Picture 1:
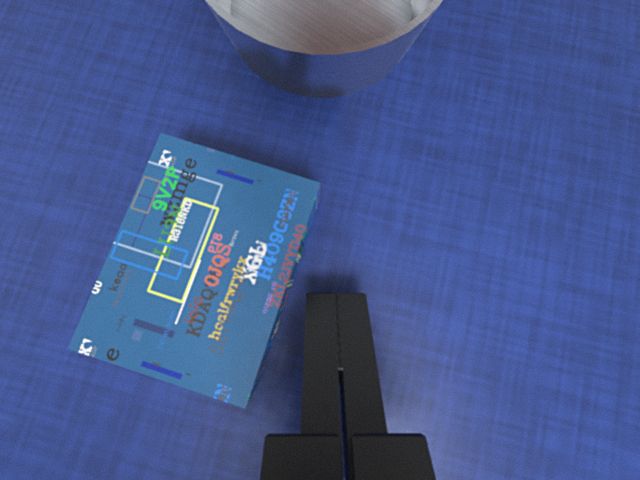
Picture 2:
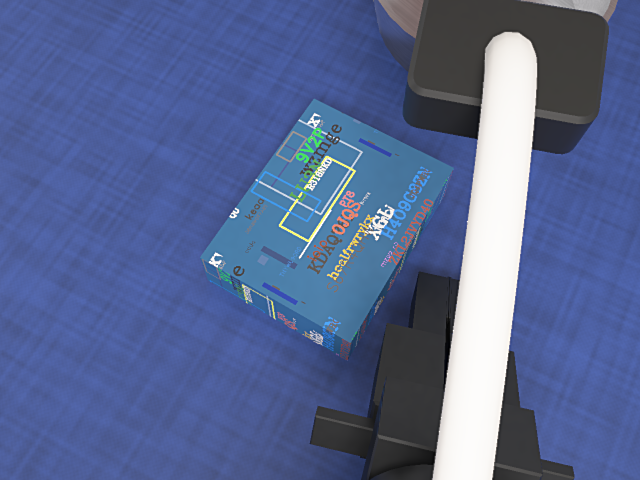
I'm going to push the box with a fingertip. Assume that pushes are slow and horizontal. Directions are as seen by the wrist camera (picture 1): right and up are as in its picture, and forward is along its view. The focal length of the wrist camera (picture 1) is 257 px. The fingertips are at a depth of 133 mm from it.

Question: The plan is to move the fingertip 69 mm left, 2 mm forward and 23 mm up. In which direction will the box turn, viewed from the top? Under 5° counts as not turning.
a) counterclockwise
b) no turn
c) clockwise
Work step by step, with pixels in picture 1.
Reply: The push goes from (334, 301) to (203, 256).
In picture 1, it goes mostly left.
The center of mass is at (213, 262). Projected to the push's height, it's at (218, 263).
The push's line passes through the center of mass.
Pushing left, through the center of mass, slides it with almost no turn.
Answer: b

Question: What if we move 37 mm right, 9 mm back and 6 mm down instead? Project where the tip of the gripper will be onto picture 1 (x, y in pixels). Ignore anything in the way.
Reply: (413, 318)

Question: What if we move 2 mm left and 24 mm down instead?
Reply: (331, 347)
